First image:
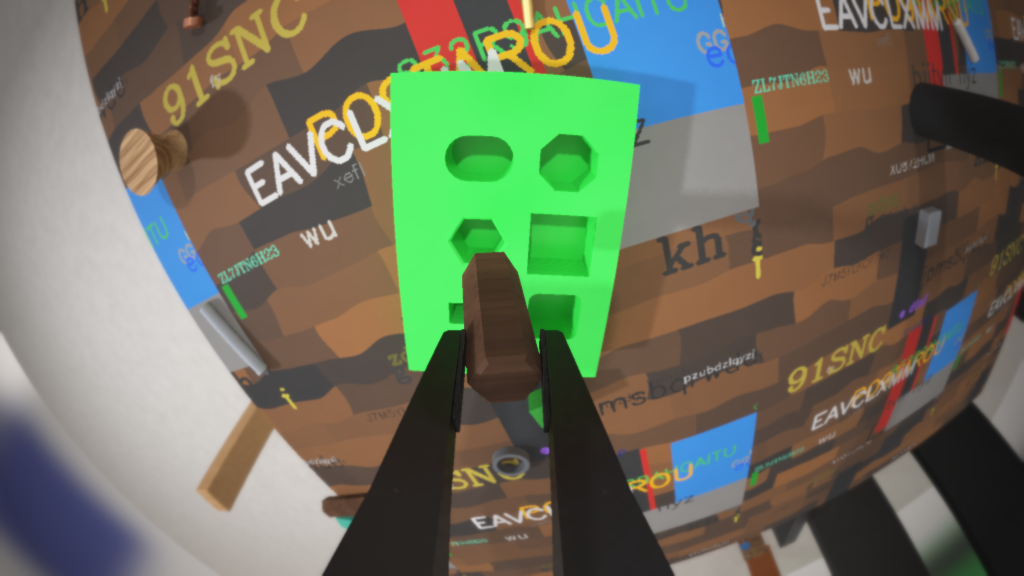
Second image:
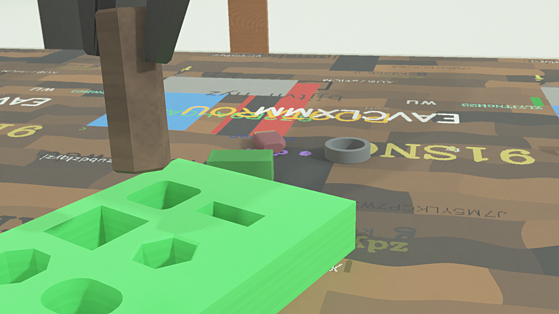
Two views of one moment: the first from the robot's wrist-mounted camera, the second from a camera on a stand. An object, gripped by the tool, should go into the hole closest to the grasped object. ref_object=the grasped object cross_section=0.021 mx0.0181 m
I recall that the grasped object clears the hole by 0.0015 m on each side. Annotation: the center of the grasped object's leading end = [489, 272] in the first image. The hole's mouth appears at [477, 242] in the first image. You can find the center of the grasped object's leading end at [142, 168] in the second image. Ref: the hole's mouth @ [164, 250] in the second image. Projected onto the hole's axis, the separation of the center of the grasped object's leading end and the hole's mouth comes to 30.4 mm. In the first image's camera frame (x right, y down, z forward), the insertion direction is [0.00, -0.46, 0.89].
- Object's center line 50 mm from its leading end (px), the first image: [504, 369]
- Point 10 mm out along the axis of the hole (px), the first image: [475, 250]
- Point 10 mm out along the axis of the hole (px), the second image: [162, 225]
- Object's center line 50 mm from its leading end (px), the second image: [127, 24]
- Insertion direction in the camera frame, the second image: [0.03, 0.94, 0.34]
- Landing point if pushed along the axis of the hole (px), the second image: [151, 245]
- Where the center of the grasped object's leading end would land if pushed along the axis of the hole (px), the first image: [493, 242]
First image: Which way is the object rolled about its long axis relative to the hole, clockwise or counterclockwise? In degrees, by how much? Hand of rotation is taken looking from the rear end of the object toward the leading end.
Counterclockwise, 3°
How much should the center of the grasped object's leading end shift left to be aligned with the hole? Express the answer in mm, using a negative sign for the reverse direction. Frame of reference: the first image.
+6.9
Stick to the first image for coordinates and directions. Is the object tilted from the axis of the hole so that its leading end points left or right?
Left
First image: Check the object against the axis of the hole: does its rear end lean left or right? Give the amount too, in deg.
Right, 8°
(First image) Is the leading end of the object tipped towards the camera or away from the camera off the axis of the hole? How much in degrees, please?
Towards, 6°
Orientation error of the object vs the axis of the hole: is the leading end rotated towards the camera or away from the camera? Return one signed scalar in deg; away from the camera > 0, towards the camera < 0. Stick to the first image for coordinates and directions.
-6
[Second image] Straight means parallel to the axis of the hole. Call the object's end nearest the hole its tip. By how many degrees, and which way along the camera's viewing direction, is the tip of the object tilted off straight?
10° toward the camera
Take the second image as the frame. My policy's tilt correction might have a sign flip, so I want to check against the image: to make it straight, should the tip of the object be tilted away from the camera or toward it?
The tip should be tilted away from the camera.
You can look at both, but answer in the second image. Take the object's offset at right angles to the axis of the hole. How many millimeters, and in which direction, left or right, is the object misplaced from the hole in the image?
4.8 mm, left
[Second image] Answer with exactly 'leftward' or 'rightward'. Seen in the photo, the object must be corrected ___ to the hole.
rightward
